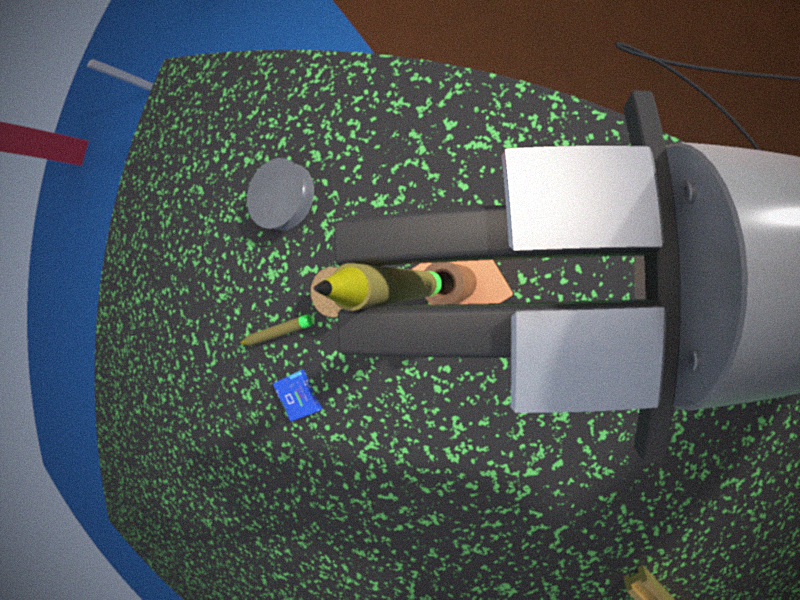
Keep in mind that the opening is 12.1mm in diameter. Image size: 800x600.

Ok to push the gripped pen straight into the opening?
Yes. It's lined up and straight, so guide it straight in.
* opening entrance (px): (441, 283)
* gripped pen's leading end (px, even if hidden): (429, 283)
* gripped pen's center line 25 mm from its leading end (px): (413, 284)
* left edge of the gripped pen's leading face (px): (419, 283)
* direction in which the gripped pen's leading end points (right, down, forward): [0.31, -0.04, 0.95]
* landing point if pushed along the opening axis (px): (441, 283)
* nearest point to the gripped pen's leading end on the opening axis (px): (429, 283)
